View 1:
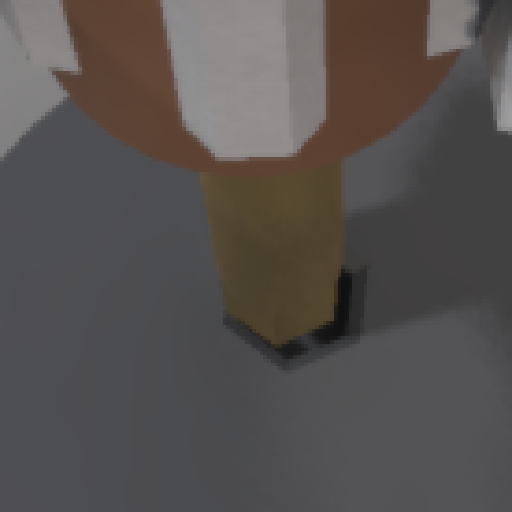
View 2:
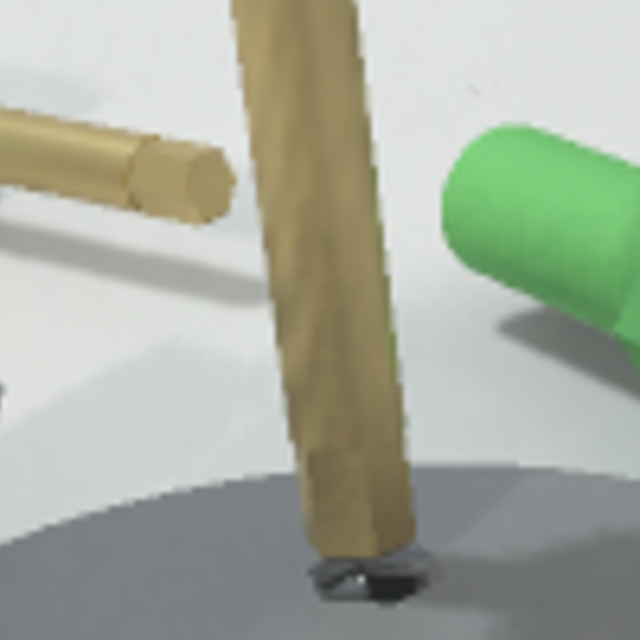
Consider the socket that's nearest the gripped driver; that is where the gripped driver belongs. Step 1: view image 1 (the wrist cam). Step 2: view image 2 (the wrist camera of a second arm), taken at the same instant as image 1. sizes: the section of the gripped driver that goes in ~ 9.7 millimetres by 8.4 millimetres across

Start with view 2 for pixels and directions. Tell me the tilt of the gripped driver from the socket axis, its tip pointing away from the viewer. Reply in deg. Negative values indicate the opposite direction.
-2.7

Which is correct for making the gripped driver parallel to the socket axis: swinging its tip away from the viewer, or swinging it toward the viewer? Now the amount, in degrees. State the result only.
2.7 degrees away

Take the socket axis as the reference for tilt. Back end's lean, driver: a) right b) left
b

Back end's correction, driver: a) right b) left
a
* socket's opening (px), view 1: [296, 293]
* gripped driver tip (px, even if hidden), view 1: [282, 286]
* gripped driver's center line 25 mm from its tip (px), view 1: [273, 186]
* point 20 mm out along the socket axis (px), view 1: [305, 220]
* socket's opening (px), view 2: [376, 574]
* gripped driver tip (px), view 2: [362, 544]
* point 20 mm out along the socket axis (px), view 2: [355, 348]
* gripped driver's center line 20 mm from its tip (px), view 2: [332, 314]
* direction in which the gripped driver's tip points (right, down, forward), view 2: [0.12, 0.90, 0.43]
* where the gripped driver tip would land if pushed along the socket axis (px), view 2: [364, 572]
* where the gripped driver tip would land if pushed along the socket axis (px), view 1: [281, 295]

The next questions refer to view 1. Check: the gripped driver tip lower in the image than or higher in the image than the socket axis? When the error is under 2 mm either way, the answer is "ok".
ok

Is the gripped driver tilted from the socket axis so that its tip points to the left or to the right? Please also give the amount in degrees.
3.2 degrees right

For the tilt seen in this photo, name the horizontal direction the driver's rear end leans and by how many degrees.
Left, 3.2°
